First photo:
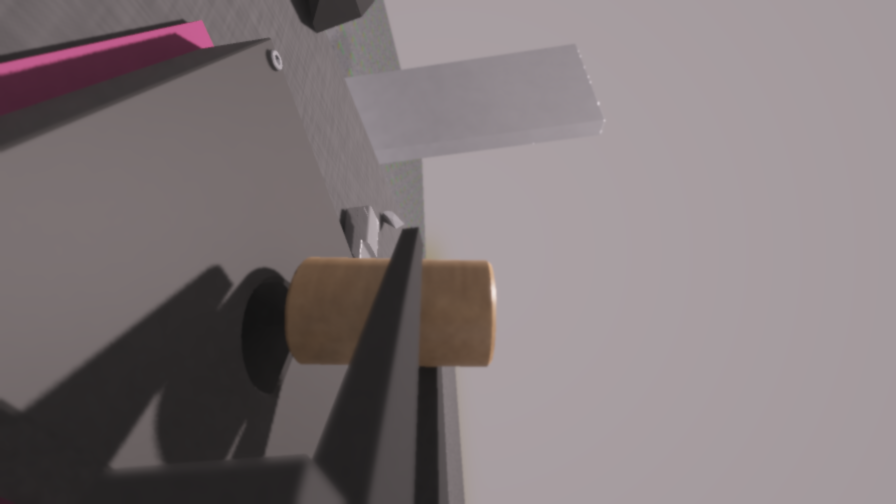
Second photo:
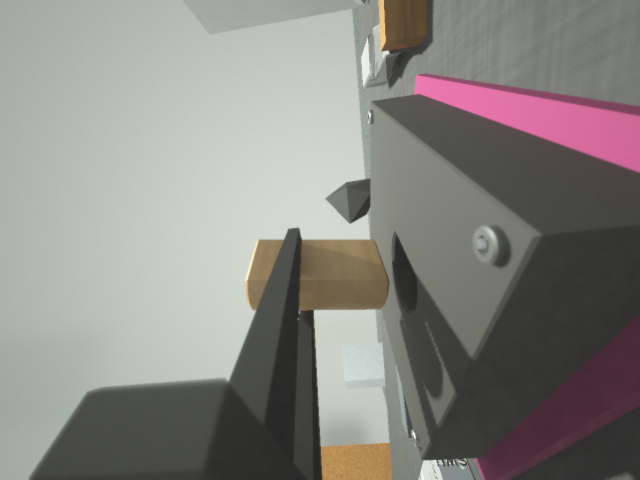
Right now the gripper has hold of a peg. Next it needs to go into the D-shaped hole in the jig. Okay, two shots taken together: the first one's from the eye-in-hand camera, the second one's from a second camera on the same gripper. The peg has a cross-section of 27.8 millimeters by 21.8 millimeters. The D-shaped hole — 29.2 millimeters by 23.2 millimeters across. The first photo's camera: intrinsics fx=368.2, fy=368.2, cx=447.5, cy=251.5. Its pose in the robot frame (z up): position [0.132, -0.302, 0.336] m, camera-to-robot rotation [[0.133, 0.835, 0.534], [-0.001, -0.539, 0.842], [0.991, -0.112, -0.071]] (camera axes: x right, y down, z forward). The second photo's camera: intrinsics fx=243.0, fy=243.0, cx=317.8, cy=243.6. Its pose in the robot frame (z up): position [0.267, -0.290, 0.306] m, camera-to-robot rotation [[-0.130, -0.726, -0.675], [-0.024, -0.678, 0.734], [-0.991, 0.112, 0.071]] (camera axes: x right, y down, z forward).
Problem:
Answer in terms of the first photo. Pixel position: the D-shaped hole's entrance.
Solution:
[279, 334]

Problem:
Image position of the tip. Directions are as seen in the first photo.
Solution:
[305, 309]

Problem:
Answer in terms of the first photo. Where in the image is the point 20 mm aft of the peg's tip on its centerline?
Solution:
[381, 310]

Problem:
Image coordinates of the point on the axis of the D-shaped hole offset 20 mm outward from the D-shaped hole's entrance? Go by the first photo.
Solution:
[352, 327]

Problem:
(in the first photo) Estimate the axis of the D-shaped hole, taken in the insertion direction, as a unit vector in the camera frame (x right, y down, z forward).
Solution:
[-0.99, 0.11, 0.07]

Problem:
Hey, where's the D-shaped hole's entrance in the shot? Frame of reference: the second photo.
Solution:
[402, 270]

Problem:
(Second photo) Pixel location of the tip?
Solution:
[378, 272]

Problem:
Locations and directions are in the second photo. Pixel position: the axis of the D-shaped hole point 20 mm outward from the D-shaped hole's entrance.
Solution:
[347, 276]

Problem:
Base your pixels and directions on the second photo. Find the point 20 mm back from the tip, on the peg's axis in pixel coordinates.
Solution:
[327, 273]

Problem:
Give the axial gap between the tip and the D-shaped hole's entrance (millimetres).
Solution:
7.6

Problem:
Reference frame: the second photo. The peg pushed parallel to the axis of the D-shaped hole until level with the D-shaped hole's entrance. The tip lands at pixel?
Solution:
[398, 270]

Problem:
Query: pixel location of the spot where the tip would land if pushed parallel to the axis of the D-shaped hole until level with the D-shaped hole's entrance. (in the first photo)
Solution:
[278, 312]

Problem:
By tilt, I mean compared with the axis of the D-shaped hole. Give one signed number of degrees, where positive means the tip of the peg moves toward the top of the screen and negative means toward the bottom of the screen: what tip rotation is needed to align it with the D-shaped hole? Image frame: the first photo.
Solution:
-7

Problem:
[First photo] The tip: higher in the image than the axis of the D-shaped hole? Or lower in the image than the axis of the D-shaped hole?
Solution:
higher

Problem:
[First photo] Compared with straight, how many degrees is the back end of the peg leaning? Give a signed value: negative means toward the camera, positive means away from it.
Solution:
+6°

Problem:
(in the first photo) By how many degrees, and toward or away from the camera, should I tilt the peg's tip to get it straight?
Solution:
6 degrees, away from the camera.
